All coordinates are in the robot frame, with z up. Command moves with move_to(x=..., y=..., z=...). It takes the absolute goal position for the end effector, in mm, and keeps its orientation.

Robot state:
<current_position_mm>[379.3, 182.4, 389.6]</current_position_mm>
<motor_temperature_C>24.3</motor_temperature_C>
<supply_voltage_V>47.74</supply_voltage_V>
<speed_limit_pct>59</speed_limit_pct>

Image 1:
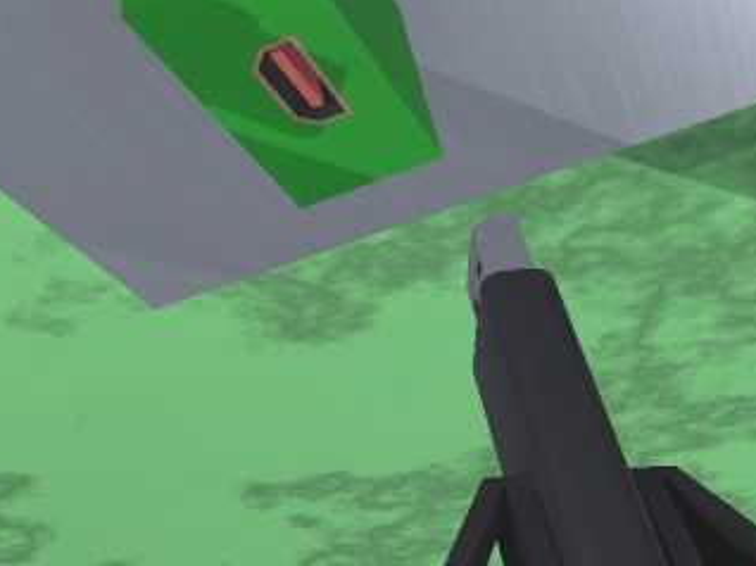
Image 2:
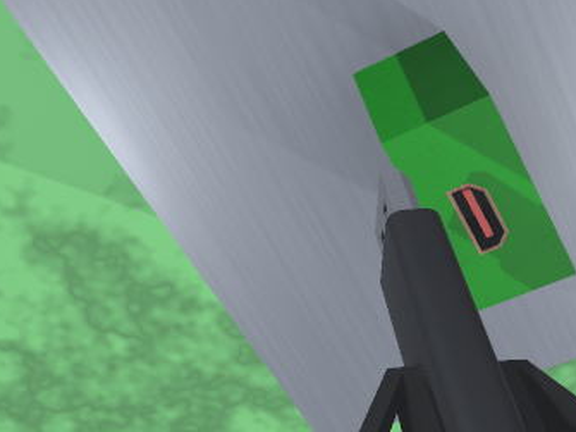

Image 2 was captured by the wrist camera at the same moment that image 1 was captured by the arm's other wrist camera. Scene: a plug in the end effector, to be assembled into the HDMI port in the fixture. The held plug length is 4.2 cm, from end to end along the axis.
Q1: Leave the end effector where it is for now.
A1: move_to(x=379.3, y=182.4, z=389.6)

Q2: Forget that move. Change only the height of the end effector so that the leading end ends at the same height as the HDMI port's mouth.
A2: move_to(x=379.3, y=182.4, z=375.3)
